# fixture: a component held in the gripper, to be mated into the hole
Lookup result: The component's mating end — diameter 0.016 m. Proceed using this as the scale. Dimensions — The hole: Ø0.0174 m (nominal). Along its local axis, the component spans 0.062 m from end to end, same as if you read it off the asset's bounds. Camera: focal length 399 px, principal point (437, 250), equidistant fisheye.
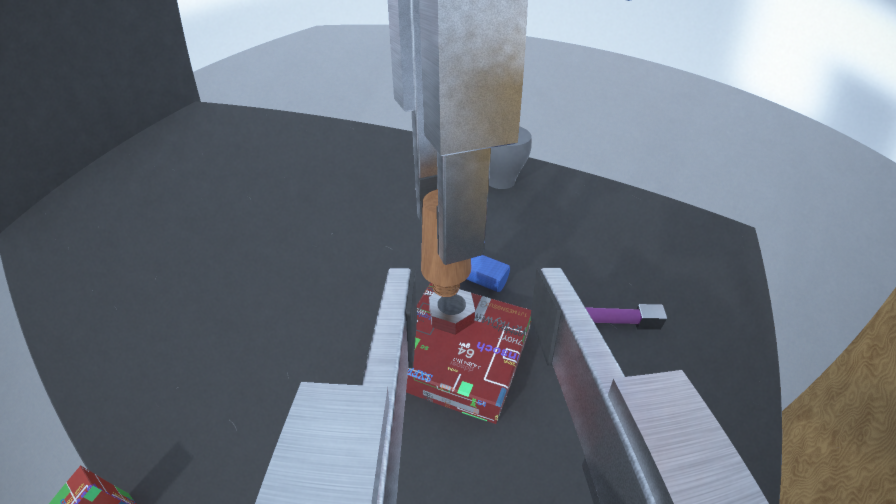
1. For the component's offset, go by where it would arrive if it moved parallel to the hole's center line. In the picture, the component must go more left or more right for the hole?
More right
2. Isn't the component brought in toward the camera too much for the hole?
No
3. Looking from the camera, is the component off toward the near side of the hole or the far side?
Far side
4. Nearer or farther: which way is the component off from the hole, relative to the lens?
Farther
